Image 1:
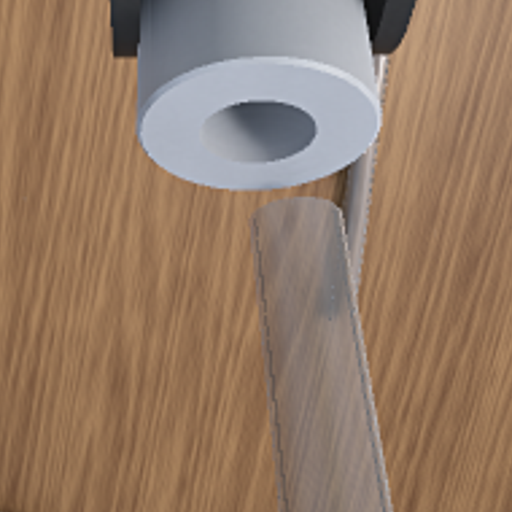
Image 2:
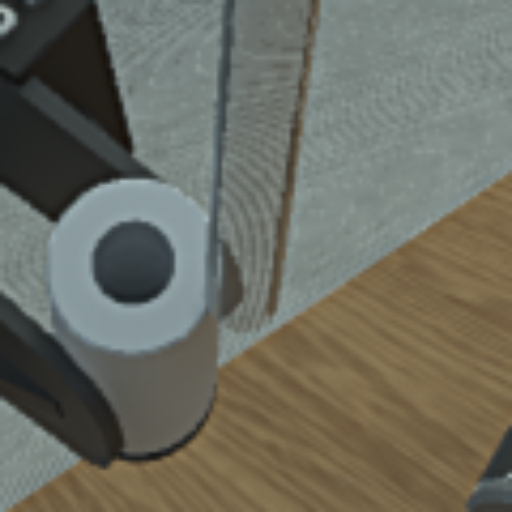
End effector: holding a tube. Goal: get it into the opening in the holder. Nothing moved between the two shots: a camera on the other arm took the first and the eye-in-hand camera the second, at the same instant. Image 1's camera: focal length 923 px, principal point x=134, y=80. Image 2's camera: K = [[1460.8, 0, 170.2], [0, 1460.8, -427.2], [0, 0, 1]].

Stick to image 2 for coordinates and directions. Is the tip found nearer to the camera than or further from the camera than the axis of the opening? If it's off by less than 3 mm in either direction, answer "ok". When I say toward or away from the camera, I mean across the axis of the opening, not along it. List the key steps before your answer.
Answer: Image 2: tip at x=241, y=293, opening at x=133, y=261
Image 1: tip at x=295, y=218, opening at x=257, y=133
Let g be the gap along the axis, d the offset away from image 2's camera, and s the offset to the right in image 2
s ≈ 12.9 mm
In image 2 it looks -4.2 mm out along the axis: 0.41 g + 0.91 d - 0.07 s = -4.2
In image 1 it looks 8.5 mm out along the axis: 0.85 g - 0.28 d + 0.45 s = 8.5
Solving: g = 1.7 mm, d = -4.4 mm
Answer: Nearer
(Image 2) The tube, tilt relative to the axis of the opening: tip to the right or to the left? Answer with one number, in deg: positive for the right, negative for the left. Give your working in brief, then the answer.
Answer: Tip at x=241, y=293
50 mm back along its center line: x=266, y=49
If it were straight, that would be at x=253, y=63
The difference has a component of 13.4 px to the right
At about 10.4 px/mm, that's 13.4 / 10.4 = 1.3 mm
Its tail end leans asin(1.3 / 50) = 1° that way, so its tip points to the left
Answer: -1
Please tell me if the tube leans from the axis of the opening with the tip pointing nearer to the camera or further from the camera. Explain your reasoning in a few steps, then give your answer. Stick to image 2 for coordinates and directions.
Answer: Tip at x=241, y=293
50 mm back along its center line: x=266, y=49
If it were straight, that would be at x=253, y=63
The difference has a component of 14.0 px further from the camera
At about 9.37 px/mm, that's 14.0 / 9.37 = 1.5 mm
Its tail end leans asin(1.5 / 50) = 2° that way, so its tip points nearer to the camera
Answer: Nearer
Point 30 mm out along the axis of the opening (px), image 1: x=283, y=502
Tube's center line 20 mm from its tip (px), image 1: x=324, y=430
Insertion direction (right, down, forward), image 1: [0.02, -0.81, 0.58]
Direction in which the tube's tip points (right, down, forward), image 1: [-0.02, -0.81, 0.58]
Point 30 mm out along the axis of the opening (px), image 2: x=126, y=135
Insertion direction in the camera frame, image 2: [0.01, 0.76, 0.65]
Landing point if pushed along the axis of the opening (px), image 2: x=241, y=299
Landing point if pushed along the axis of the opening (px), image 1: x=293, y=203
